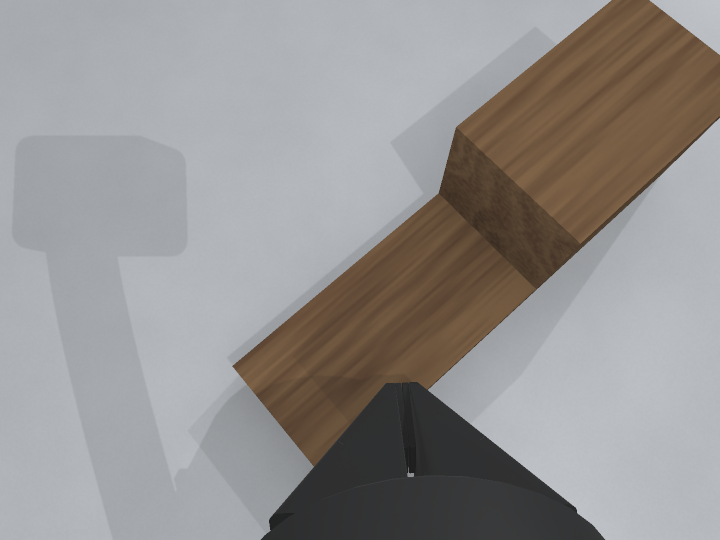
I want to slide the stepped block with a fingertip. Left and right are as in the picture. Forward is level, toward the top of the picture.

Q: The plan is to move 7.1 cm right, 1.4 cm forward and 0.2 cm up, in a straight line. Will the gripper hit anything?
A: No.

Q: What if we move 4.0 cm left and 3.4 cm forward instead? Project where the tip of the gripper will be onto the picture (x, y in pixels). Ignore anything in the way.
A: [267, 281]

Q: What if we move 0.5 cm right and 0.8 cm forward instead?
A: [417, 366]

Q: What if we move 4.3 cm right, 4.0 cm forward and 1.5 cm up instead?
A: [553, 243]
